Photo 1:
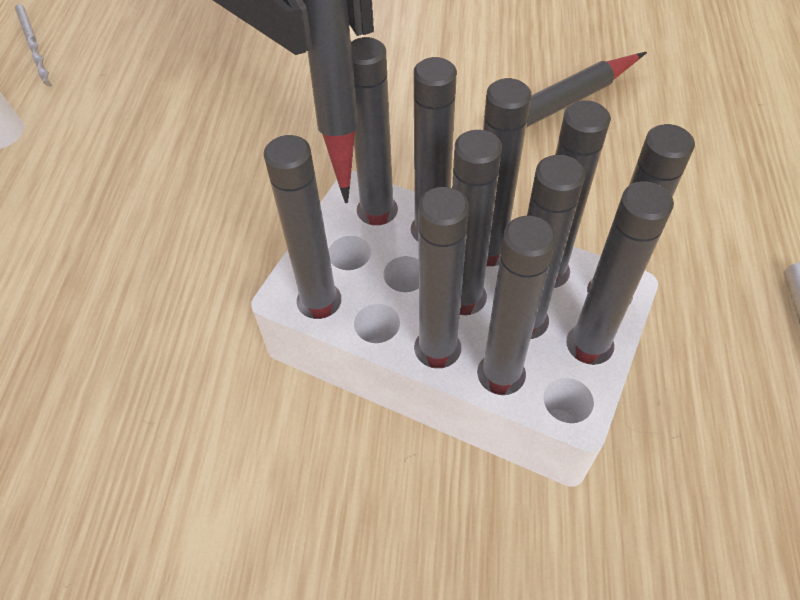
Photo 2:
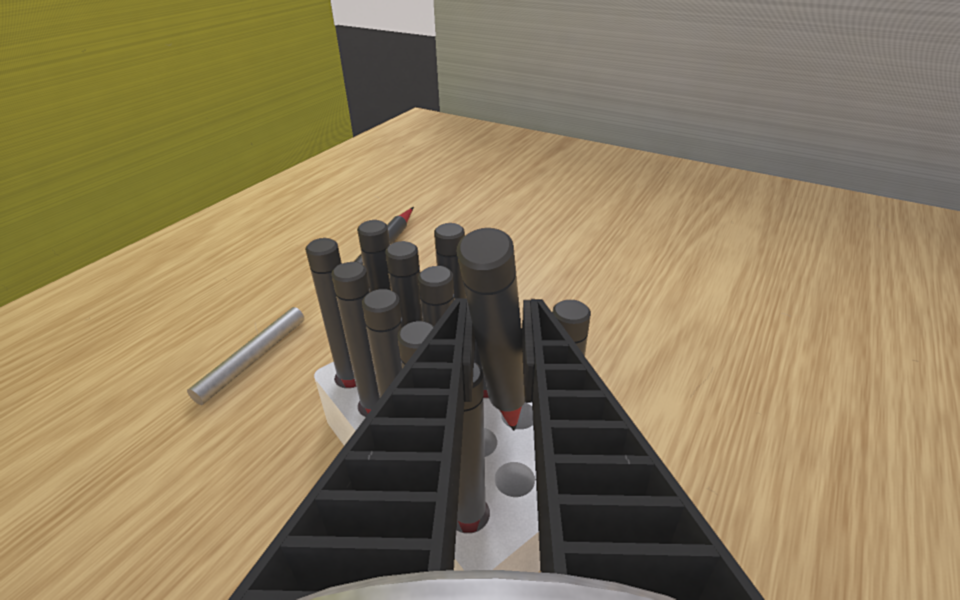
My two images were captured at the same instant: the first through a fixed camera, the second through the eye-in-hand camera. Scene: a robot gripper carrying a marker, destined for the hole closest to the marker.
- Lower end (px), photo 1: (346, 202)
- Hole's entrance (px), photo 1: (349, 252)
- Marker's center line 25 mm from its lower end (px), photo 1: (339, 136)
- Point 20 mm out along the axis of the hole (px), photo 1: (344, 218)
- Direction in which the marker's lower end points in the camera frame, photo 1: [0.05, 0.76, 0.65]
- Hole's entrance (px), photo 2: (514, 479)
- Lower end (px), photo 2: (513, 429)
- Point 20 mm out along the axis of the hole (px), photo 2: (516, 448)
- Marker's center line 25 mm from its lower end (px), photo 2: (508, 398)
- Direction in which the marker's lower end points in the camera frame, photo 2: [0.11, 0.60, 0.79]
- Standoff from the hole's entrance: 29.7 mm
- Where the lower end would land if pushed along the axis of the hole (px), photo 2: (512, 476)
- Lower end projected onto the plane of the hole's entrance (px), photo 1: (353, 254)
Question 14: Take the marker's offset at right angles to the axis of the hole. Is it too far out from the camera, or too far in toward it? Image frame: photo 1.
Too far in toward the camera, 0.9 mm.
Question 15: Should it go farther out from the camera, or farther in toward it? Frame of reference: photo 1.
Farther out from the camera, 0.9 mm.
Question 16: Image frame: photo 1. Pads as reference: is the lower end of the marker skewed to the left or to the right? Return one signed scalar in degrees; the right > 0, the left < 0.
-5
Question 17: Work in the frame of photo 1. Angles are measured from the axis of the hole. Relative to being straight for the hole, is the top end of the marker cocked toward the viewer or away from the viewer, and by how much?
Away from the viewer, 16°
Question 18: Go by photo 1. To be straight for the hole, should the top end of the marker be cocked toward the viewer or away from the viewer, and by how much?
Toward the viewer, 16°
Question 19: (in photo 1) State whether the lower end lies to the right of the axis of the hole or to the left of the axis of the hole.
Right
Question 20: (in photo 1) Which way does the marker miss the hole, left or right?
right
